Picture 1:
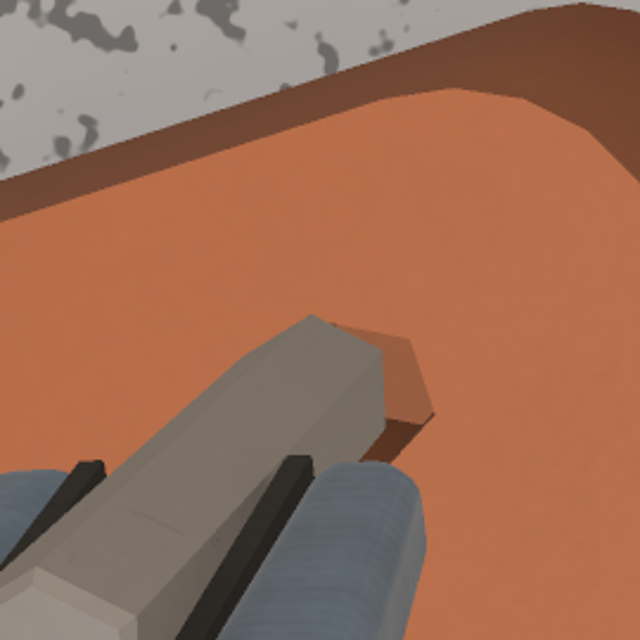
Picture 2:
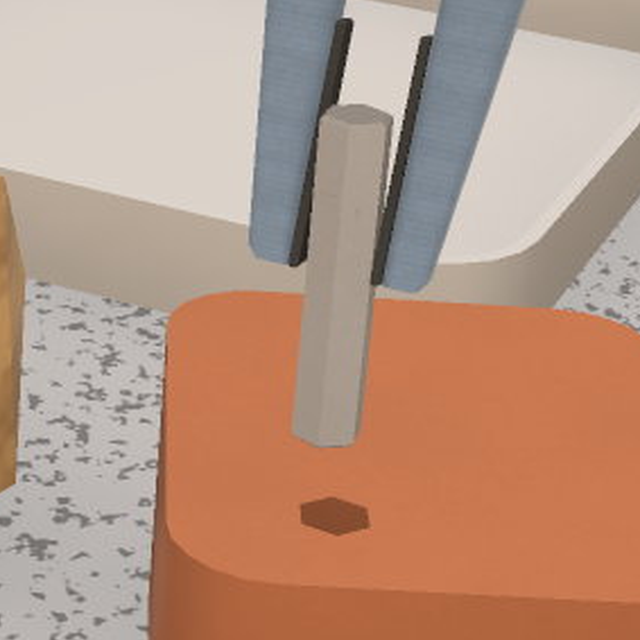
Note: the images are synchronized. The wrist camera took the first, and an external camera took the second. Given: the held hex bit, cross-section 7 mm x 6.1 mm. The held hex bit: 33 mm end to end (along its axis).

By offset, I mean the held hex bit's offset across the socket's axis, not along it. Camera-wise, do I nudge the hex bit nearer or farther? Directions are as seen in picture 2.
farther
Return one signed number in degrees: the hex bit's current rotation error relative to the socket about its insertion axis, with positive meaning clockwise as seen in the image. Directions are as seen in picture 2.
16
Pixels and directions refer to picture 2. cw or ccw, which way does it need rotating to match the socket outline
ccw
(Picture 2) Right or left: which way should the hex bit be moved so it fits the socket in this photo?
right
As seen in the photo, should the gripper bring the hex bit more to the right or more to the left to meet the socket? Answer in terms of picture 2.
It should bring it more to the right.
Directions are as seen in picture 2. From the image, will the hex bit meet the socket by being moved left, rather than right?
No
